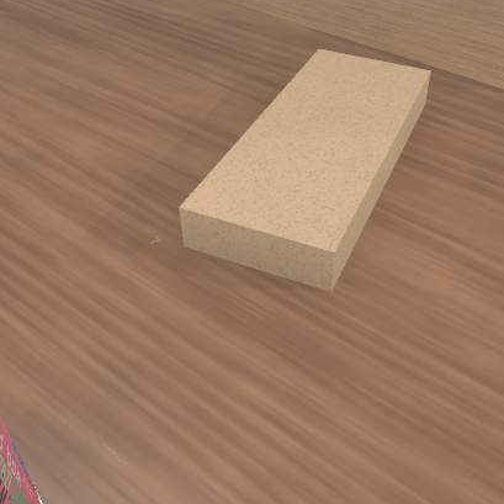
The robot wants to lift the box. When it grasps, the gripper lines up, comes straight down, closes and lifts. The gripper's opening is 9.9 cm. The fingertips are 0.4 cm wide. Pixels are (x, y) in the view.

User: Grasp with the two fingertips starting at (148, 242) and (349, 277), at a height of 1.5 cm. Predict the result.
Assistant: A finger catches its edge, and pushes it aside.
